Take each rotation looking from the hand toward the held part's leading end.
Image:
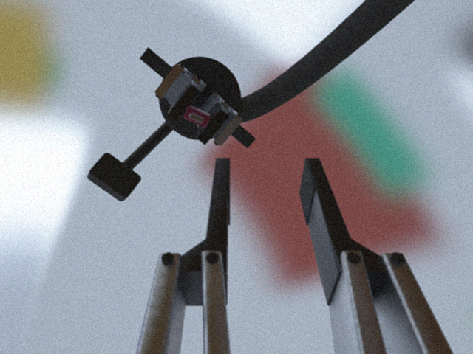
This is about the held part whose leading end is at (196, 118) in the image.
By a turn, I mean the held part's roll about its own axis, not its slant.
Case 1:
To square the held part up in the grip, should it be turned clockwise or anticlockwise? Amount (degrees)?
16 deg anticlockwise
